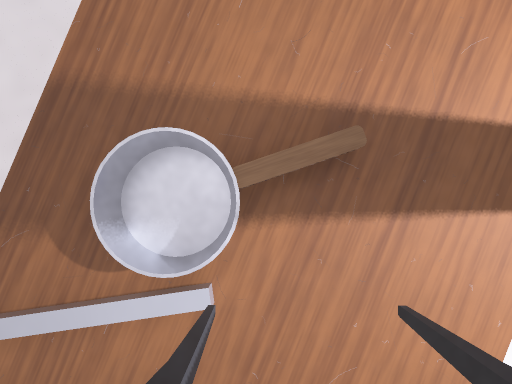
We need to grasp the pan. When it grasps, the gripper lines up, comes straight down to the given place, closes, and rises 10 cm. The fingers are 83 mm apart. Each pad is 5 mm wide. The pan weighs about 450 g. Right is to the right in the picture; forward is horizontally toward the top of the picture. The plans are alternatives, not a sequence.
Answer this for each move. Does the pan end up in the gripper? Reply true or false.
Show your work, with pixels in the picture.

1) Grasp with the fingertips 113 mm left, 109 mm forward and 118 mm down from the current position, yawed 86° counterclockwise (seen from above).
Open fingertips: [158, 179] and [165, 92]
Their height above the table: 40 mm
Way in: clear.
Between the pads: nothing. They close 4 mm short of it.
Answer: false

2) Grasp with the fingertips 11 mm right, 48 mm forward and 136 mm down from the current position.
Open fingertips: [249, 200] and [331, 200]
Their height above the table: 23 mm
Way in: clear.
Between the pads: nothing. They close 12 mm to the side of it.
Answer: false
